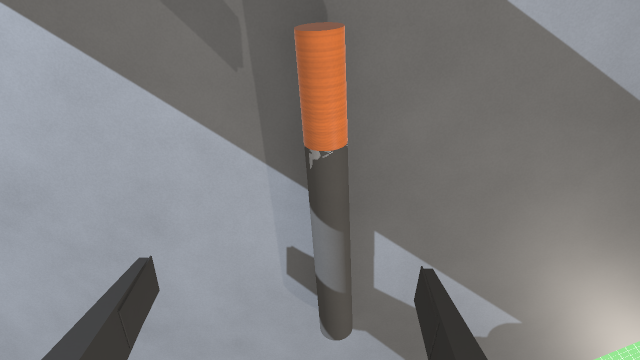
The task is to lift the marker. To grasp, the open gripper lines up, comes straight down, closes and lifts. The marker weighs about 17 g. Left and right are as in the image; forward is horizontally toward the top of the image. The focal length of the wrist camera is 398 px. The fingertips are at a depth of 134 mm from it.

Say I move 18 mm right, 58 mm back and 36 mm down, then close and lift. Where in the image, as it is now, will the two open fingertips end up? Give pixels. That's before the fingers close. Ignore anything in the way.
(244, 311) and (424, 318)

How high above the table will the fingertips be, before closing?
7 mm

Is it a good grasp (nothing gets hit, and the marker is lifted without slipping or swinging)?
Yes.

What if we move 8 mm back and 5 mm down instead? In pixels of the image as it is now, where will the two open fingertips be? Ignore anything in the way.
(165, 280) and (410, 289)

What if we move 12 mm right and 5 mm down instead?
(196, 264) and (450, 274)

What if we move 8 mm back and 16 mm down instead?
(176, 258) and (406, 267)
